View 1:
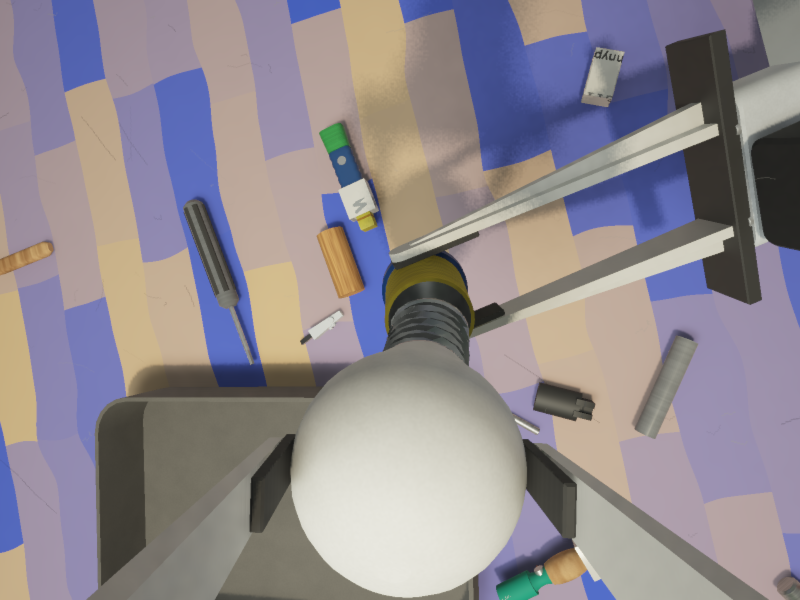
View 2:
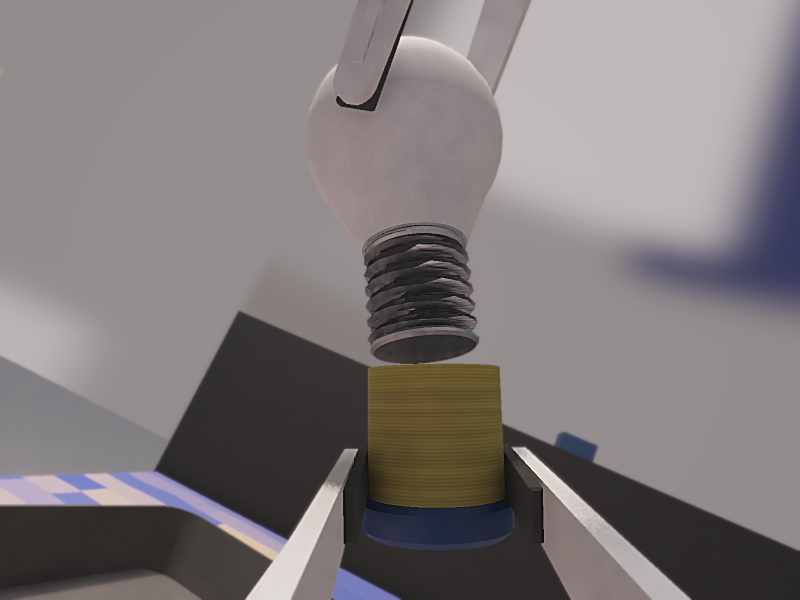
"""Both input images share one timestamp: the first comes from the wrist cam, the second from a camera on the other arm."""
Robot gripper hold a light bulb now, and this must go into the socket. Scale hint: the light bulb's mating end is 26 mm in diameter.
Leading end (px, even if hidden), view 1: (429, 331)
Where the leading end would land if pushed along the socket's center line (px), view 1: (429, 326)
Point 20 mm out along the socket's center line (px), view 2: (431, 281)
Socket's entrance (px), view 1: (429, 320)
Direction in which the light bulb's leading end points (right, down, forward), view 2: [0.08, 0.93, -0.36]

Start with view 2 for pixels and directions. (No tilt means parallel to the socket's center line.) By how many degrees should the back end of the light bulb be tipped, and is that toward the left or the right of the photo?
5°, toward the right.
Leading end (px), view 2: (424, 350)

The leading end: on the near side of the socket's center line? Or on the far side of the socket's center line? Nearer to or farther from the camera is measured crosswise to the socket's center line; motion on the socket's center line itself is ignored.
Far side

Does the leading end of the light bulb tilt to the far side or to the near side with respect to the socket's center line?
Near side

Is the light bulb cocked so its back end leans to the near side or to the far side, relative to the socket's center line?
Far side
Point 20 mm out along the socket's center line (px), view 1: (434, 347)
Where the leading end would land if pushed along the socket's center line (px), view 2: (425, 368)
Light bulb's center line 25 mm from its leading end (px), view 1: (422, 378)
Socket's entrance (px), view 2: (433, 368)
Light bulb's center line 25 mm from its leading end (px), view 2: (415, 252)
